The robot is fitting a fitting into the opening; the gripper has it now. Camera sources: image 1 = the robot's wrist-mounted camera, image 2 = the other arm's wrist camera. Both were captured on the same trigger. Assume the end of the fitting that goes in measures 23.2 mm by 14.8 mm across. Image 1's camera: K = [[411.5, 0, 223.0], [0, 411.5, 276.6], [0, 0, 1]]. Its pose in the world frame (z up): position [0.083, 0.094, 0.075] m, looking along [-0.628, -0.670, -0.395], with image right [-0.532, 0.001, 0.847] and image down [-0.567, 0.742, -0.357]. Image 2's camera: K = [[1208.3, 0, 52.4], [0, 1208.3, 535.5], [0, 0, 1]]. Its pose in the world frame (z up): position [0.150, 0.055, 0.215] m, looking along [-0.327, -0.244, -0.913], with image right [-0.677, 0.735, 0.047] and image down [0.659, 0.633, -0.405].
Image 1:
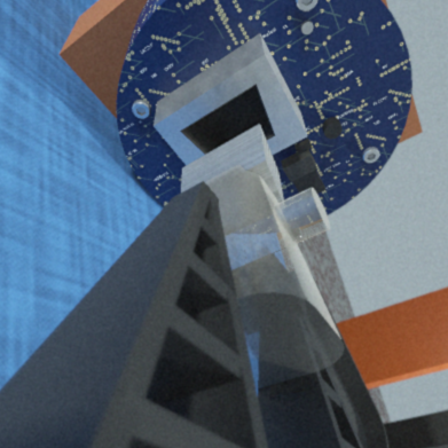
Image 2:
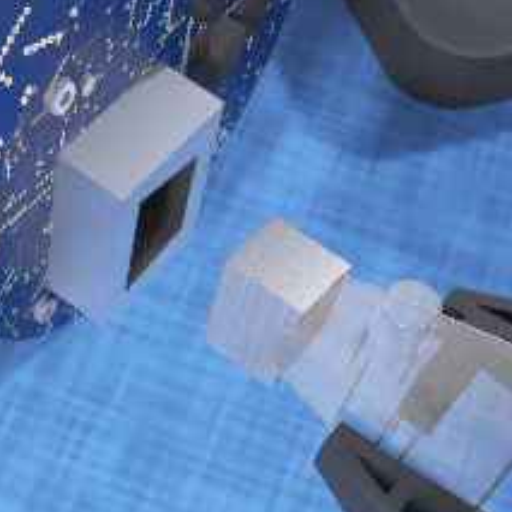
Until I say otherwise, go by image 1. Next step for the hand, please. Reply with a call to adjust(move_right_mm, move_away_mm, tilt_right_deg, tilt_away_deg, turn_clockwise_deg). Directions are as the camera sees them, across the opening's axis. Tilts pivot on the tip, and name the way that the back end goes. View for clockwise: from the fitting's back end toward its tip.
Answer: adjust(0.0, 0.0, 0, 0, 0)
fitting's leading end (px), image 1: [234, 165]
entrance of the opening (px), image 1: [231, 131]
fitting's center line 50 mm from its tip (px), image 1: [246, 324]
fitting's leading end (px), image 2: [238, 274]
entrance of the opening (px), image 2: [160, 221]
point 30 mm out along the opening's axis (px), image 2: [299, 316]
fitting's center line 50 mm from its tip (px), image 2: [483, 442]
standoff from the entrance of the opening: 17 mm
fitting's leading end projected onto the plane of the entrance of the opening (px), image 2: [160, 221]
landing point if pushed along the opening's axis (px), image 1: [231, 131]
